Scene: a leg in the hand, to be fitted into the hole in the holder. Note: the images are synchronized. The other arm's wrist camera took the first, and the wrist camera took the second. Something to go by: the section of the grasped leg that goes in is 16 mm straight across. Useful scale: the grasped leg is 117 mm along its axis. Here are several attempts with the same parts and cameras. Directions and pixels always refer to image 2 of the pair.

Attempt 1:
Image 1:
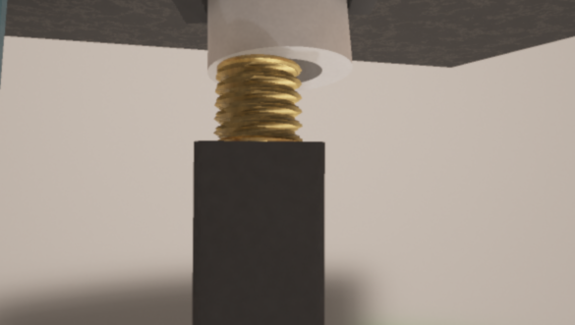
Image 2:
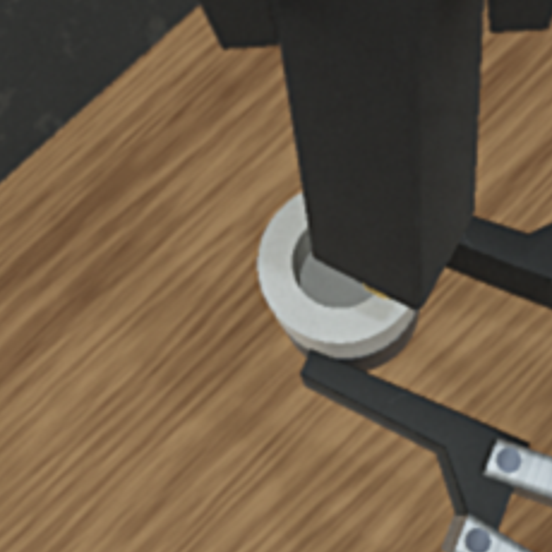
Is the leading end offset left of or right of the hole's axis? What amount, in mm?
Right, 9.8 mm
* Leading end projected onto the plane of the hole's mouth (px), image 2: [394, 260]

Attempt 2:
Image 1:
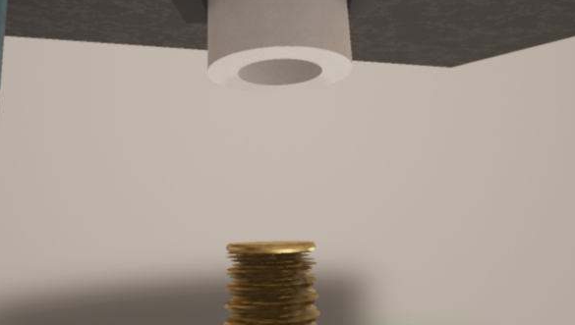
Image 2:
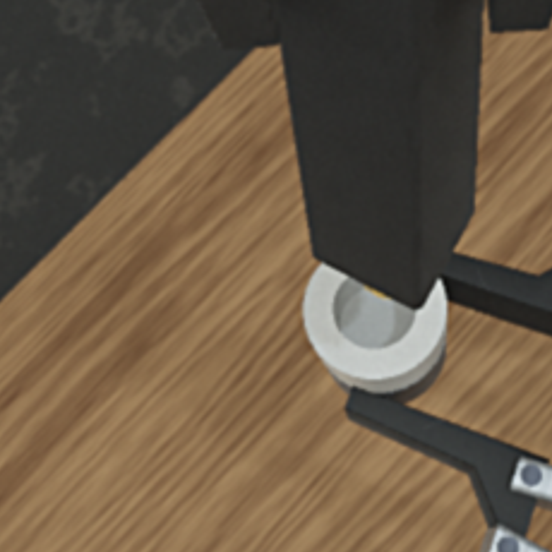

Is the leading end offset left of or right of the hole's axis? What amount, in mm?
Right, 5.9 mm
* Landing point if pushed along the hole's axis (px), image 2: [402, 303]

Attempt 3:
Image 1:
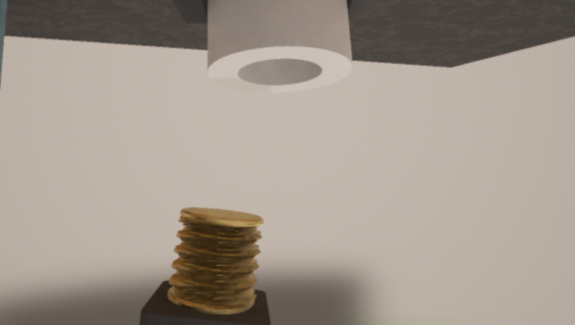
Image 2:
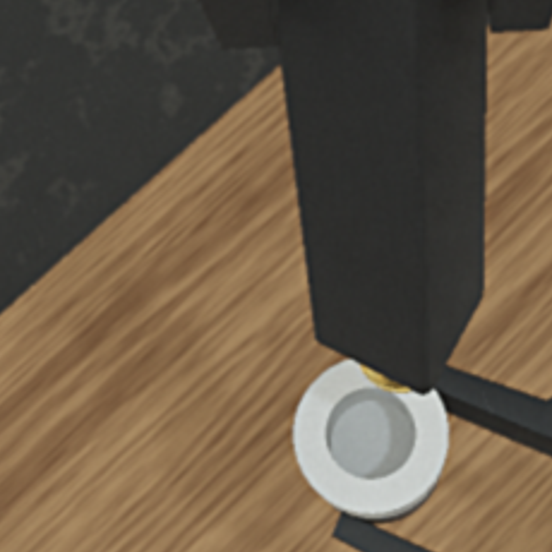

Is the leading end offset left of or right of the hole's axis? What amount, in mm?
Right, 6.4 mm
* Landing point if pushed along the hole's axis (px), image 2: [402, 380]

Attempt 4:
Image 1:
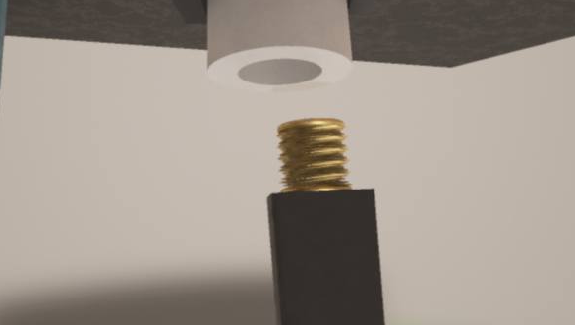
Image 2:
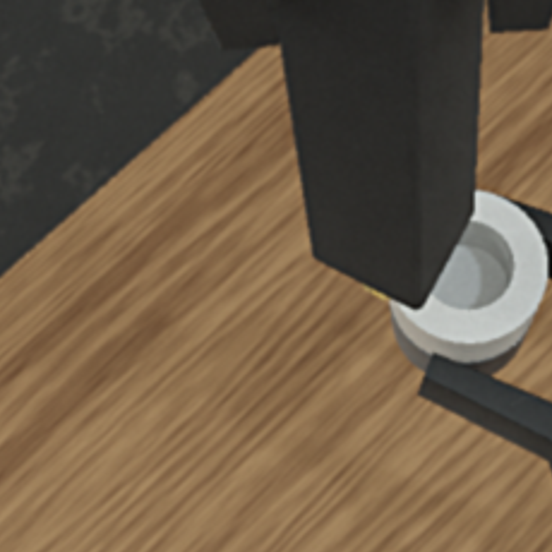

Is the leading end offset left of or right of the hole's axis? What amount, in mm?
Left, 13.0 mm
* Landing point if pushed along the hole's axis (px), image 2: [395, 272]
